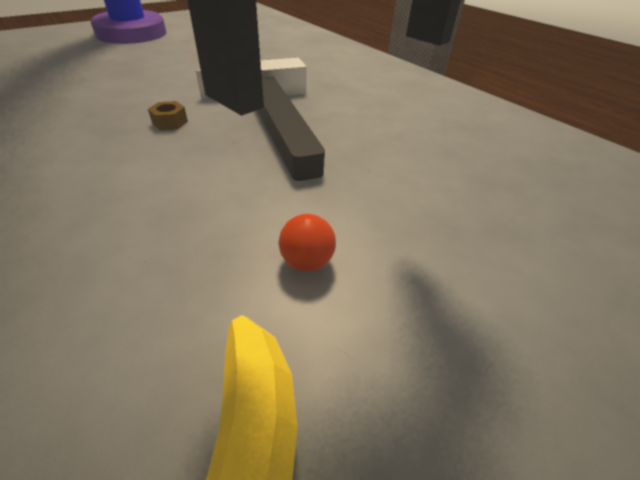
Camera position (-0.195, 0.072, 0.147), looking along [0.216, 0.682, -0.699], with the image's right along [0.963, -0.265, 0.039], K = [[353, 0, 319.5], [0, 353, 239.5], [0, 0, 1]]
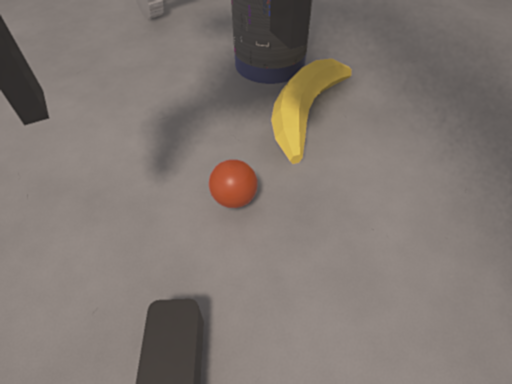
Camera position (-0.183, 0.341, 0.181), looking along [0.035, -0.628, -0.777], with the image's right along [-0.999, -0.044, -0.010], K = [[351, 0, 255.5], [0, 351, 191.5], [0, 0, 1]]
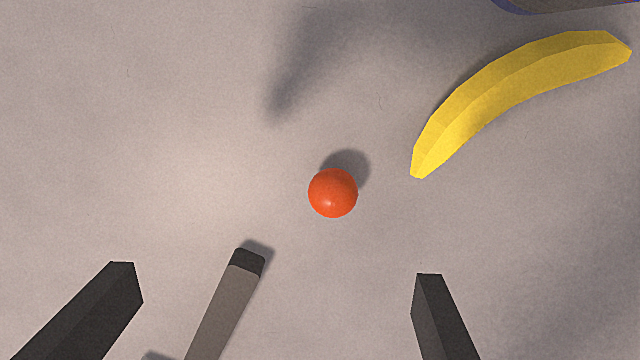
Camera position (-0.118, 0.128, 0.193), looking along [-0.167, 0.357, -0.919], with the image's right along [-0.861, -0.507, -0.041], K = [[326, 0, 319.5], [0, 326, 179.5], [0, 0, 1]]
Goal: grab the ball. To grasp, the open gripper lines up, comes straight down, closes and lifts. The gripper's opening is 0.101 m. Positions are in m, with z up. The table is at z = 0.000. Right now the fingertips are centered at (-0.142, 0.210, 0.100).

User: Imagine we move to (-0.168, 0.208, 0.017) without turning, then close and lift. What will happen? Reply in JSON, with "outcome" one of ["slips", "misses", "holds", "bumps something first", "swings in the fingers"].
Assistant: {"outcome": "holds"}

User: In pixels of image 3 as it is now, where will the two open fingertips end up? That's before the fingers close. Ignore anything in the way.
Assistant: (253, 206) and (418, 211)

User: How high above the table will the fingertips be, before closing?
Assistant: 0.017 m

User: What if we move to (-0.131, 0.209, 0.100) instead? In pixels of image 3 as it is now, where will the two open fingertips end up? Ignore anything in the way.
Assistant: (111, 266) and (390, 277)

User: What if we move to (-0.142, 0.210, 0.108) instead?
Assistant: (125, 299) and (418, 311)

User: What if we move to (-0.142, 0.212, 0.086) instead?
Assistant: (156, 262) and (402, 271)

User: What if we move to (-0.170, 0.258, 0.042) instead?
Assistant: (210, 289) and (379, 296)

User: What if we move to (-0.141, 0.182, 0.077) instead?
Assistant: (188, 194) and (441, 202)

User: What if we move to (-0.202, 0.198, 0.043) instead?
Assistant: (306, 243) and (493, 250)

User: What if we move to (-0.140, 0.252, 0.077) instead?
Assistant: (133, 306) and (344, 315)

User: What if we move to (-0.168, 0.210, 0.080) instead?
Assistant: (219, 276) and (450, 285)
